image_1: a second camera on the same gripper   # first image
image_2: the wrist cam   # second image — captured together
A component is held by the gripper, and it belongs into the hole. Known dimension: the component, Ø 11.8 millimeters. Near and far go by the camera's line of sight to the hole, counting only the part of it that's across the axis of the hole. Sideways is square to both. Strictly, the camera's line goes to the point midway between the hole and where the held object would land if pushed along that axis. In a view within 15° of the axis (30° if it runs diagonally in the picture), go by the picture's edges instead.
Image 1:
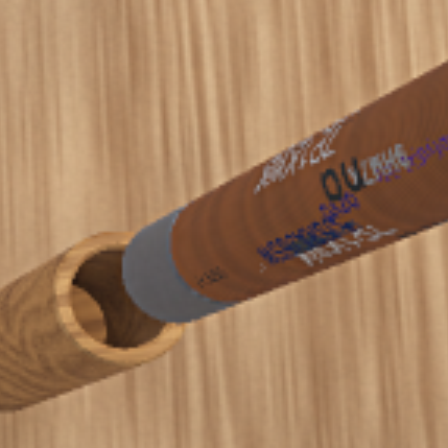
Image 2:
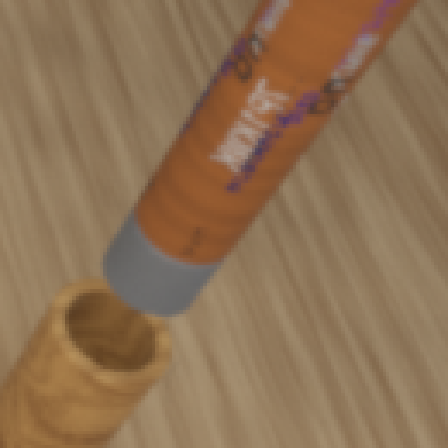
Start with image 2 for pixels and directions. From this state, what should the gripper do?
It's lined up and straight, so guide it straight in.
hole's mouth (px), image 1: (122, 297)
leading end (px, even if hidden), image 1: (170, 273)
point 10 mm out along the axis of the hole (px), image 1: (157, 281)
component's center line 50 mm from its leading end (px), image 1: (421, 155)
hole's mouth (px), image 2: (111, 328)
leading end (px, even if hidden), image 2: (145, 280)
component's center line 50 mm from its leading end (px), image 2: (310, 39)
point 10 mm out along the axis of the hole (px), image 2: (136, 293)
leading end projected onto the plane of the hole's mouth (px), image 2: (112, 329)
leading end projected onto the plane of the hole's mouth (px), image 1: (122, 296)
